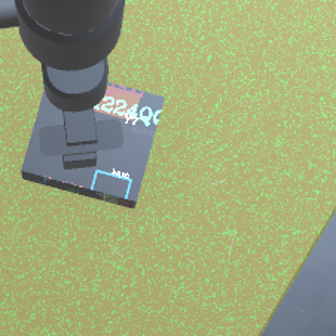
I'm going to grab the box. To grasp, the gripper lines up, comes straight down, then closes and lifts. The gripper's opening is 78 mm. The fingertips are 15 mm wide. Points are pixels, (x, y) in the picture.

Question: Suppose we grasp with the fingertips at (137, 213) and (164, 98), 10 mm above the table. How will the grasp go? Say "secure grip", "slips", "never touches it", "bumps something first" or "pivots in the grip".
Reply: secure grip
